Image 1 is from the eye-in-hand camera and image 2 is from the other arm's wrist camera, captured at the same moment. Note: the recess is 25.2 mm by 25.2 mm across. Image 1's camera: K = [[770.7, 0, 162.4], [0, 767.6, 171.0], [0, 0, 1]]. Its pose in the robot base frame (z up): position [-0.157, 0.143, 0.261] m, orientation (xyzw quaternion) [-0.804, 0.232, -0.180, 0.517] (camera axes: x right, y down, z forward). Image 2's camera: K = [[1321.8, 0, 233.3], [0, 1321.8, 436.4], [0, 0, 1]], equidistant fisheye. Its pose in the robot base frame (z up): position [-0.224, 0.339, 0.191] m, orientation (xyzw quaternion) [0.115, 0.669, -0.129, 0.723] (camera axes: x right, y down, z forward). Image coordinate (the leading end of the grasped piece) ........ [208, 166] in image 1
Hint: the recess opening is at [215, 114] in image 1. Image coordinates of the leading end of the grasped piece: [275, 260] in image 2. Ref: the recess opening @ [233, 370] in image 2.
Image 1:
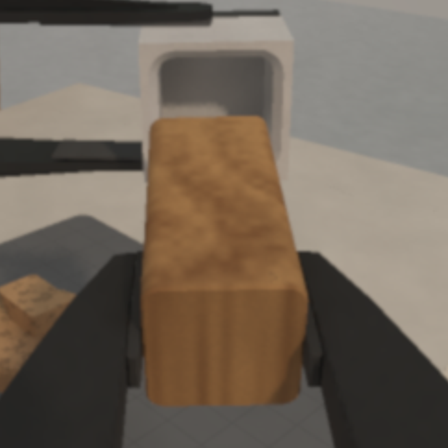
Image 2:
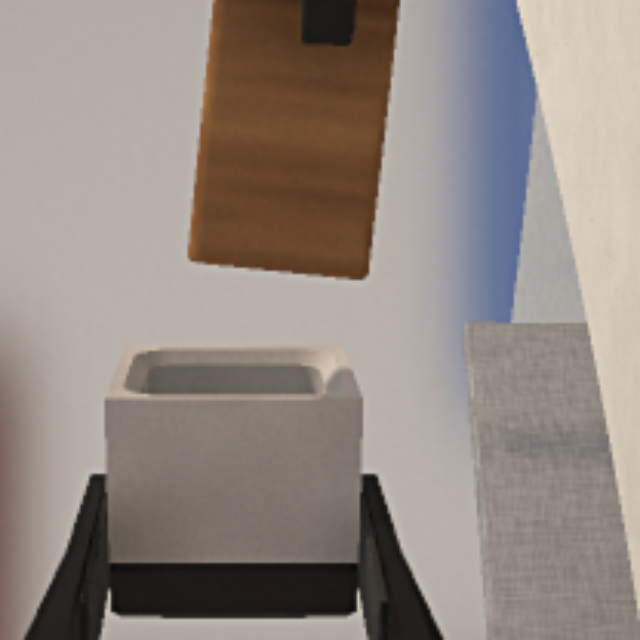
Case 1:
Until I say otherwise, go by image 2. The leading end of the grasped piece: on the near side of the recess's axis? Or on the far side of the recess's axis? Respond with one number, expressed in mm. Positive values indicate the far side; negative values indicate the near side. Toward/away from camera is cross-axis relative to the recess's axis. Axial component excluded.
-2.1

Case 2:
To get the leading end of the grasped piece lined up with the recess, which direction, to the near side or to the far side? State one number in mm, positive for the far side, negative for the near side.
+2.1

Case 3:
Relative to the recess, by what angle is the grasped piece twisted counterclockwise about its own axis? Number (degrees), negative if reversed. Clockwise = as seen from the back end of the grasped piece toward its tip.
0

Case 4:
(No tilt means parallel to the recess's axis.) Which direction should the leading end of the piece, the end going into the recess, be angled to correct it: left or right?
right

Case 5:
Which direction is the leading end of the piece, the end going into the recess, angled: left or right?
left

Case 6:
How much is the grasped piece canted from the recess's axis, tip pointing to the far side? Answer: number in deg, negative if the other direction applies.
-1

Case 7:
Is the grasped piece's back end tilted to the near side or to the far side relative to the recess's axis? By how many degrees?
far side, 1°

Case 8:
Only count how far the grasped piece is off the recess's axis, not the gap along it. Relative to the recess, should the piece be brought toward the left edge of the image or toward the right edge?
It should be brought toward the left edge.

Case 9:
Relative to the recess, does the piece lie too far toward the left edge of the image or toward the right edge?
It lies too far toward the right edge.

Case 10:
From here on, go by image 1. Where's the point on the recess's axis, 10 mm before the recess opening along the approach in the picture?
[217, 131]

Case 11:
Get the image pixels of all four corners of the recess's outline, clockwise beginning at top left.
[156, 60], [275, 58], [271, 165], [160, 167]

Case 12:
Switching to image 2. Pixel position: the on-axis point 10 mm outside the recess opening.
[233, 299]

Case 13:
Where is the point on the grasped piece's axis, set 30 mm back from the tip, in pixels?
[299, 38]

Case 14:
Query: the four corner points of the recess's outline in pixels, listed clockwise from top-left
[148, 351], [318, 351], [331, 391], [136, 391]

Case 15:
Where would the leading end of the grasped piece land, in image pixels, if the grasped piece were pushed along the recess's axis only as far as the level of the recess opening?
[274, 373]

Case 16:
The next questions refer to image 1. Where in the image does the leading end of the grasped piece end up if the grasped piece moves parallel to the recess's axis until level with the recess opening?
[205, 138]
